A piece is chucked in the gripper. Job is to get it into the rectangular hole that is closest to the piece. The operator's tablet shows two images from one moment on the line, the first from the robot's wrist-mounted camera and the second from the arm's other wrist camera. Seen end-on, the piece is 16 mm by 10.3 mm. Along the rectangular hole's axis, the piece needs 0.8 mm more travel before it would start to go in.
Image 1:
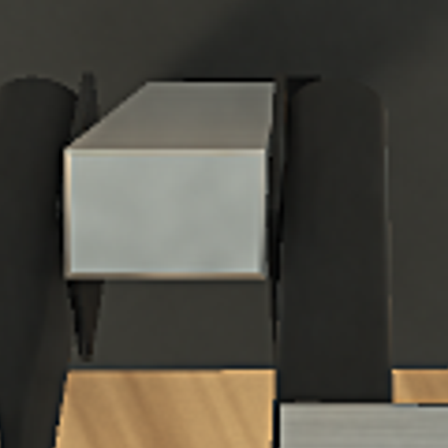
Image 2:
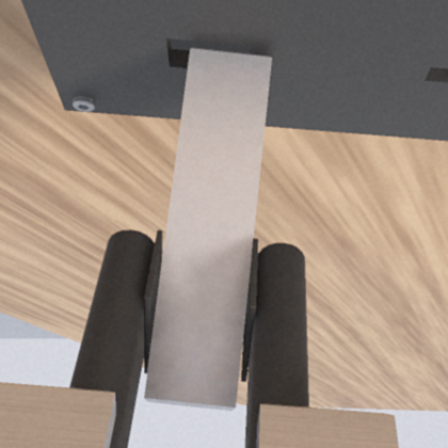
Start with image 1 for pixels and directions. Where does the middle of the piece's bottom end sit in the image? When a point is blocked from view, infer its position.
(215, 123)
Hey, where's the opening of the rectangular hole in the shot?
(253, 122)
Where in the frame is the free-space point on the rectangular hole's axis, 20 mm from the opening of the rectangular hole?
(242, 159)
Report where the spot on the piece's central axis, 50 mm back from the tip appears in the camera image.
(182, 183)
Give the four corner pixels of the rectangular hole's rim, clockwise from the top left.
(184, 79), (320, 76), (322, 164), (187, 166)
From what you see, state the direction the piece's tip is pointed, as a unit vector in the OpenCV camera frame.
[0.02, -0.04, 1.00]
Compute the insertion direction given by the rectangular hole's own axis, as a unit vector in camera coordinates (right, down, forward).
[0.04, -0.13, 0.99]
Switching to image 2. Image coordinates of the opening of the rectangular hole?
(208, 56)
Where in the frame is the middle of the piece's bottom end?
(230, 61)
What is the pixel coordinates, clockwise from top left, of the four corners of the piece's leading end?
(193, 47), (269, 55), (266, 75), (194, 67)
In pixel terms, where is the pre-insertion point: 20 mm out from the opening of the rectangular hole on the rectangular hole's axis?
(199, 146)
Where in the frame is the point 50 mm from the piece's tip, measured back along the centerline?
(201, 309)
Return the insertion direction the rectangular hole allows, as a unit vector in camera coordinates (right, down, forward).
[0.07, -0.93, 0.35]
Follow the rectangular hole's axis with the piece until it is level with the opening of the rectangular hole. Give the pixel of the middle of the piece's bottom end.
(231, 58)
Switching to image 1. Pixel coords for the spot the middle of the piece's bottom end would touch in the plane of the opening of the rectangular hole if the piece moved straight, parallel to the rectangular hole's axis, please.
(216, 122)
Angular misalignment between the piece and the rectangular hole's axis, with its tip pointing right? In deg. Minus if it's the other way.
-1
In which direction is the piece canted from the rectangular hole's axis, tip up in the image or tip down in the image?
Down
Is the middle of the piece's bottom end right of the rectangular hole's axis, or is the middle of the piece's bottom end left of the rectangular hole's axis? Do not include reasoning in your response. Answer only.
Left
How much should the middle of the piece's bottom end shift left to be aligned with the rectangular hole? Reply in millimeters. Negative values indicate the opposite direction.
-4.5
